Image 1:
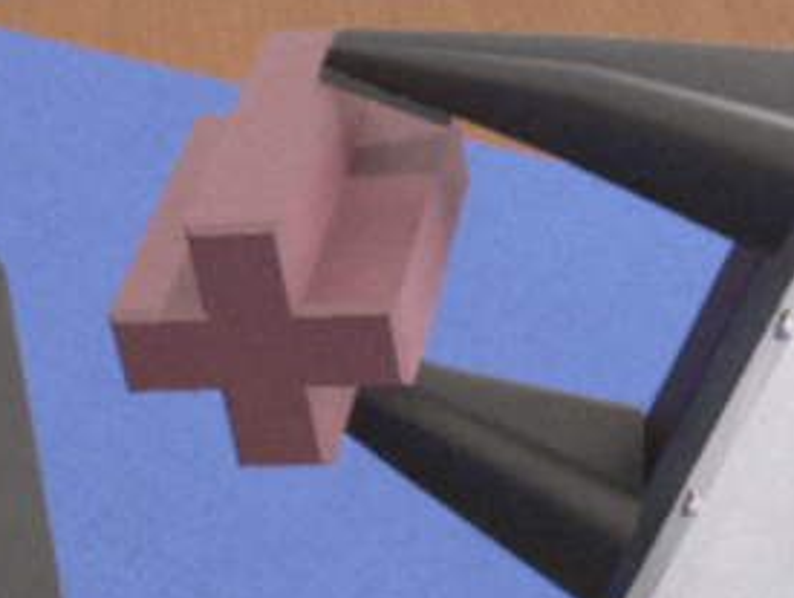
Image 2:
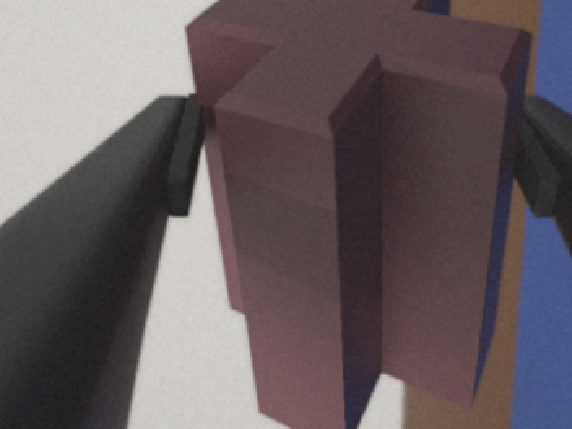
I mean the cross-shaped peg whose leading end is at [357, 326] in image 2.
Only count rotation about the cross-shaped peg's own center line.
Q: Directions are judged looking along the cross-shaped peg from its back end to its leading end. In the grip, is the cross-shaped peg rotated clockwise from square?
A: Yes

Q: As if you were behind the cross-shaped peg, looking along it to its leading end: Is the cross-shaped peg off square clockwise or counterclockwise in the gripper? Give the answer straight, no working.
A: Clockwise

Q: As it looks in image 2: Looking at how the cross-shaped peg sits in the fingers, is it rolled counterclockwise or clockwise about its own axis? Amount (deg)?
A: 28.0° clockwise
